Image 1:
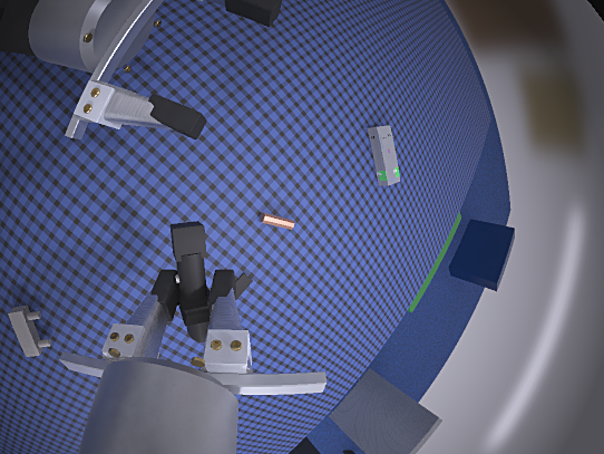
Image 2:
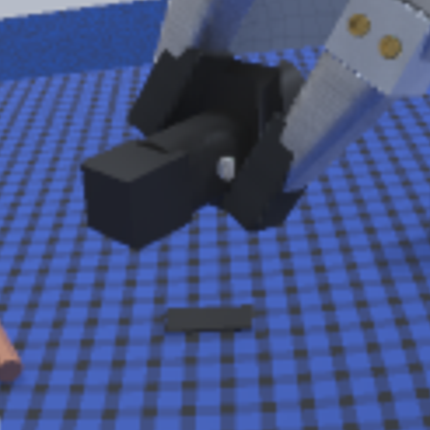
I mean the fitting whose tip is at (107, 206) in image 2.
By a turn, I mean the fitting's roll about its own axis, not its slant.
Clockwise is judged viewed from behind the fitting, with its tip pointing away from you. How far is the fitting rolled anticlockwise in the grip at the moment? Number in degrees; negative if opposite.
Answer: -26
